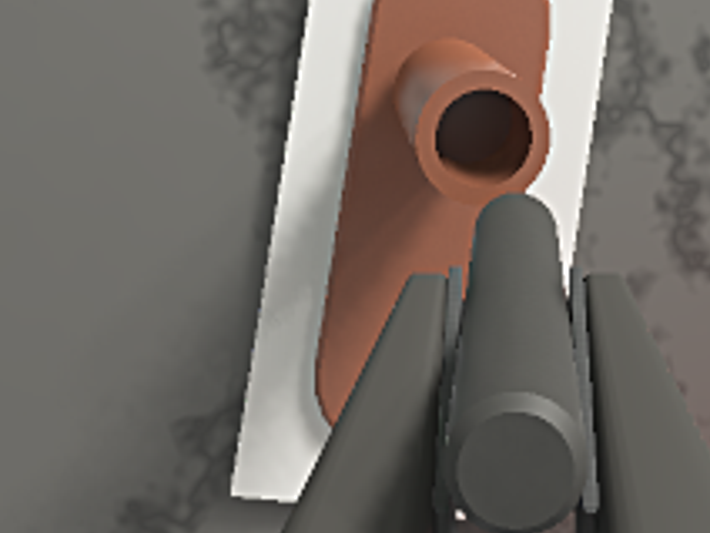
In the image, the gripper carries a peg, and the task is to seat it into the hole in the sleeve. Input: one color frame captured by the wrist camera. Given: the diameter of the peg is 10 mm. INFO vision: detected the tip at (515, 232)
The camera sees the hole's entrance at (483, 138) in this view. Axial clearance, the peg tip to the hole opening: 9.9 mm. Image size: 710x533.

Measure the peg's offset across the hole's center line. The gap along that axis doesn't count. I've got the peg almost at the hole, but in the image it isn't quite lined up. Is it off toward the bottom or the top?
bottom

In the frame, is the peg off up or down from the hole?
down

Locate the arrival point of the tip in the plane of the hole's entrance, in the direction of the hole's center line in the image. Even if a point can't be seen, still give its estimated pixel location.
(504, 215)

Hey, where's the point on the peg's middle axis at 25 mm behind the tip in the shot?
(515, 287)

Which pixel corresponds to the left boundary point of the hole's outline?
(434, 139)

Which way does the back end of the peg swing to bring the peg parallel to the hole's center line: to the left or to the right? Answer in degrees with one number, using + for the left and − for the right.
-8.5

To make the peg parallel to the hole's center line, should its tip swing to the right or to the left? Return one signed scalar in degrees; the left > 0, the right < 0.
8.5

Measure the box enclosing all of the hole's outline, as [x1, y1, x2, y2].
[434, 89, 532, 187]

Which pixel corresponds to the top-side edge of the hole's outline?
(483, 89)

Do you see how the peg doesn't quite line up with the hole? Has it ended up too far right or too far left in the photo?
It's ended up too far right.

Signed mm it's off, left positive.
-2.6 mm

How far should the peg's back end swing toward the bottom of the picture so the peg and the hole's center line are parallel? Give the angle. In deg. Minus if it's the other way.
-0.1
